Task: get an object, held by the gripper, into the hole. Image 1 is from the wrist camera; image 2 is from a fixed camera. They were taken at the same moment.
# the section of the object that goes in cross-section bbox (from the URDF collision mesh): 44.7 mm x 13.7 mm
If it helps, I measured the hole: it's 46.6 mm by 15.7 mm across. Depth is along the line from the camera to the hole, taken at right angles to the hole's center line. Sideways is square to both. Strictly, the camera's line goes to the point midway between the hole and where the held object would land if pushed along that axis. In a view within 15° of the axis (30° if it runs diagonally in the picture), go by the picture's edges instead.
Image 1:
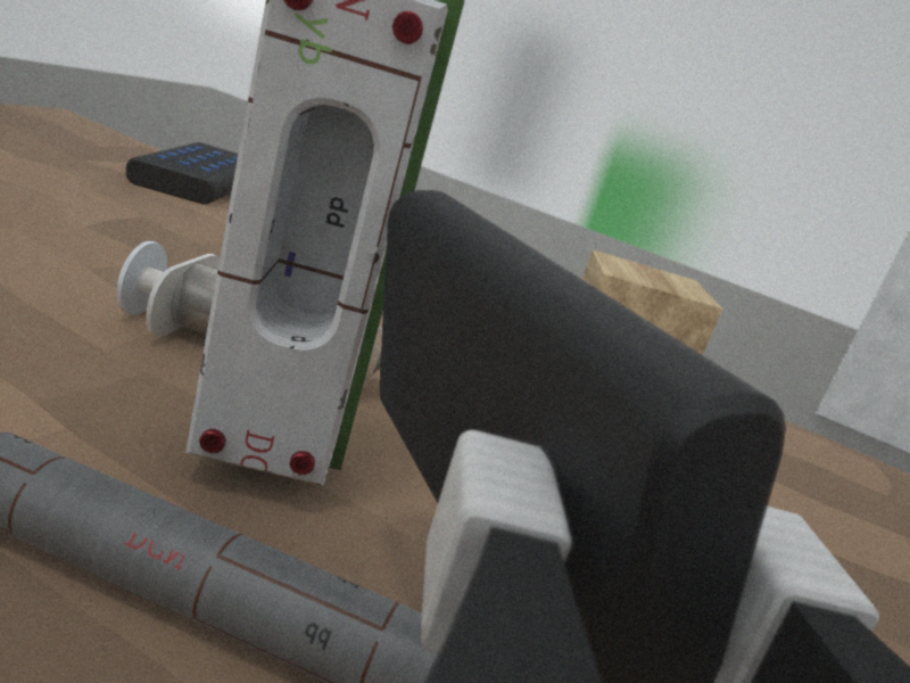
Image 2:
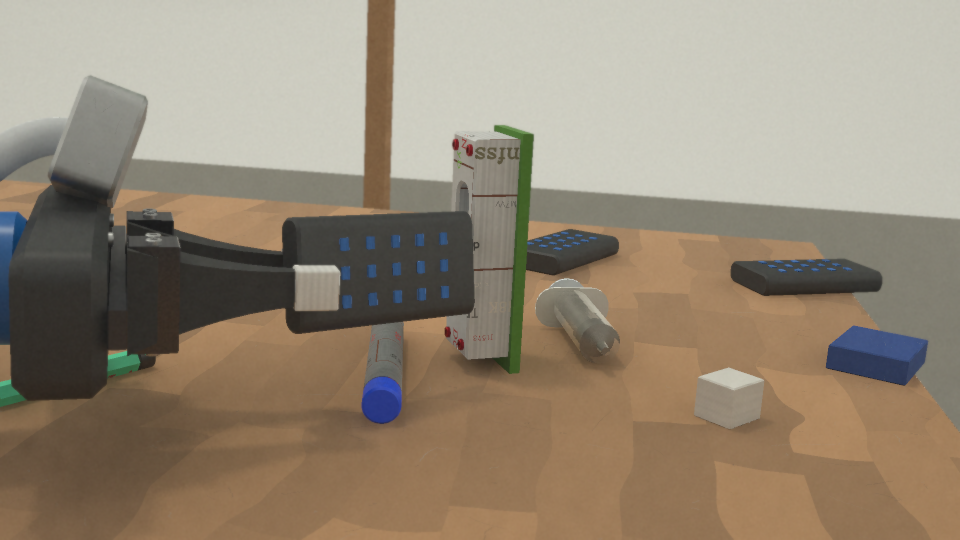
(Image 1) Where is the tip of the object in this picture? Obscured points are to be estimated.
[416, 306]

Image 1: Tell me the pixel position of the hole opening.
[311, 231]

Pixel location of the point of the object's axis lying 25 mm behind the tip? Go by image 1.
[461, 358]

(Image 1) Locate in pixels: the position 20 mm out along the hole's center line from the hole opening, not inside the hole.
[290, 258]

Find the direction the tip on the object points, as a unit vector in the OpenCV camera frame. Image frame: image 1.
[-0.33, -0.38, 0.86]

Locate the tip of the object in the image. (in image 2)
[465, 262]

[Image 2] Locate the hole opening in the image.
[460, 234]

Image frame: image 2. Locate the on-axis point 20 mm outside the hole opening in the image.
[418, 235]

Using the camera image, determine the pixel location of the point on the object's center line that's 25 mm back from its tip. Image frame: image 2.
[418, 266]

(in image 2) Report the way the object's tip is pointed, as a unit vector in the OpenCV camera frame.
[0.77, -0.07, 0.63]

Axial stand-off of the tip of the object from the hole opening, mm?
5.4 mm

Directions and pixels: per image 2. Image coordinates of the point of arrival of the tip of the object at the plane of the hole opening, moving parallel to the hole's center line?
[477, 262]

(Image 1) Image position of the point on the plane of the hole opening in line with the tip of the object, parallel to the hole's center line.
[417, 297]

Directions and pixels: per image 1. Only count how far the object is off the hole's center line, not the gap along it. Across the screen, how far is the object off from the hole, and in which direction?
23.6 mm to the right

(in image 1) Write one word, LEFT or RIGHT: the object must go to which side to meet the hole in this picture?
LEFT

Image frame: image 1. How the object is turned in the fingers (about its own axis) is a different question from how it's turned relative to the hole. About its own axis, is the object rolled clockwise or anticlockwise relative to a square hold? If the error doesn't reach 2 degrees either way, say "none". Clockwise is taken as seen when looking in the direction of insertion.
Anticlockwise

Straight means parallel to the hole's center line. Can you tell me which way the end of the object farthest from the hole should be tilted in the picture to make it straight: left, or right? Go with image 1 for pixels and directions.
Left

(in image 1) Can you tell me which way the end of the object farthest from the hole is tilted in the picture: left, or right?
Right

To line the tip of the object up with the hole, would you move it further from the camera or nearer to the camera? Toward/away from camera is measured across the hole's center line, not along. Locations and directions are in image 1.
Nearer

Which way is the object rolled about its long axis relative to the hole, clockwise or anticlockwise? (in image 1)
Anticlockwise

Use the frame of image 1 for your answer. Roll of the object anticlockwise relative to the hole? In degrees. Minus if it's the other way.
+11

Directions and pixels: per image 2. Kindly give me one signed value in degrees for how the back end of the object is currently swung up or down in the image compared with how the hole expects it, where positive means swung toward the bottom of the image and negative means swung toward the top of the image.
+2°

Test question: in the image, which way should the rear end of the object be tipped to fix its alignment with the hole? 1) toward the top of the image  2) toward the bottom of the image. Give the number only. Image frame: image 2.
1
